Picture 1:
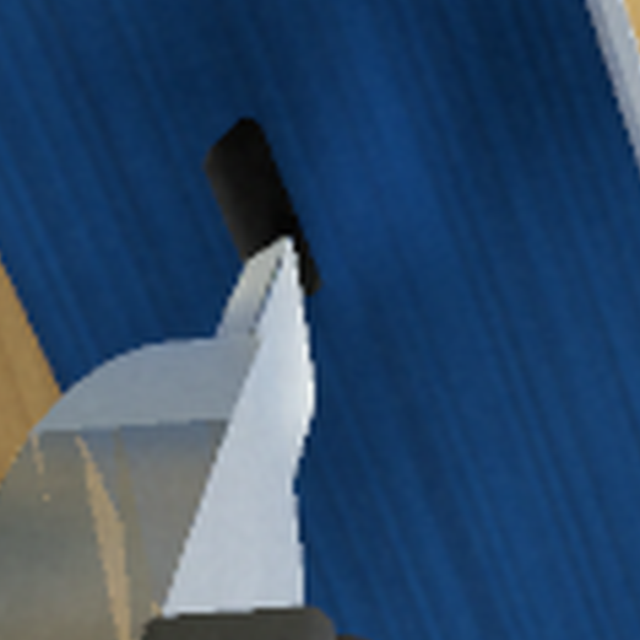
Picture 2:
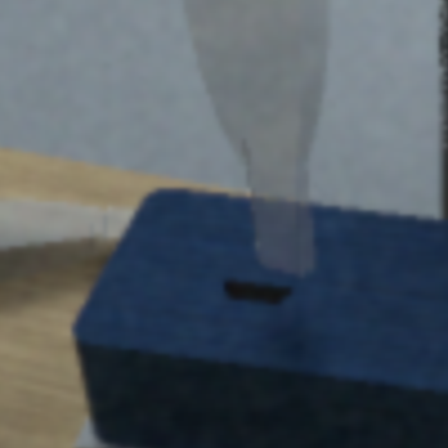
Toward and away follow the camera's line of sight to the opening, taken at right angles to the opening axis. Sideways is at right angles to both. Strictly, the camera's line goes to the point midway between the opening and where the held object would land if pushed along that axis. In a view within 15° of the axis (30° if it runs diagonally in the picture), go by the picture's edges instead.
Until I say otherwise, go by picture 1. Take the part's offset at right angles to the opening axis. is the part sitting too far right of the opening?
yes
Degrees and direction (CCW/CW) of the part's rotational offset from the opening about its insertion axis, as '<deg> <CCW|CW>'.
13 CW
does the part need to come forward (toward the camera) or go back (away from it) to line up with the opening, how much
forward, 3.5 mm
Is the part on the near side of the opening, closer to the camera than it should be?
No
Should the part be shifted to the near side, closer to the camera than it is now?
Yes
